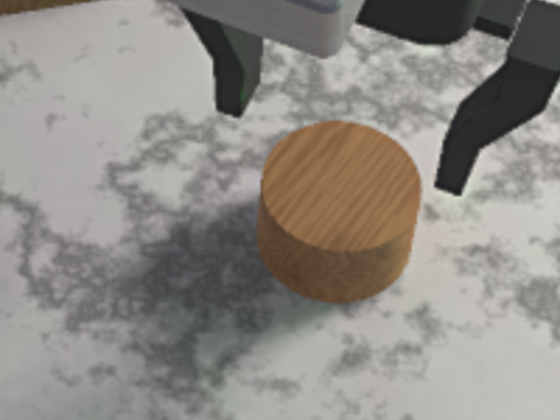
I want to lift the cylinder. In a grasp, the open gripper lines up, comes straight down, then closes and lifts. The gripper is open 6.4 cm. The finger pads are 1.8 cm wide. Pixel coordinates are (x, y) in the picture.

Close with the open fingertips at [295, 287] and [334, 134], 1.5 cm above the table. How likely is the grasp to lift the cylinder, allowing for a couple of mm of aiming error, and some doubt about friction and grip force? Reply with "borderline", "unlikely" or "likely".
likely
